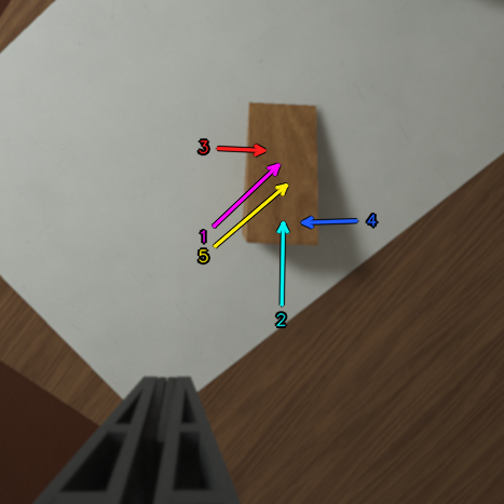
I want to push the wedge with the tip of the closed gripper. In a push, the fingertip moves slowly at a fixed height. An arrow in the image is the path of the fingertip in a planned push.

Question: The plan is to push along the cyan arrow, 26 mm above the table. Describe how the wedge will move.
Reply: It slides along with almost no turn.
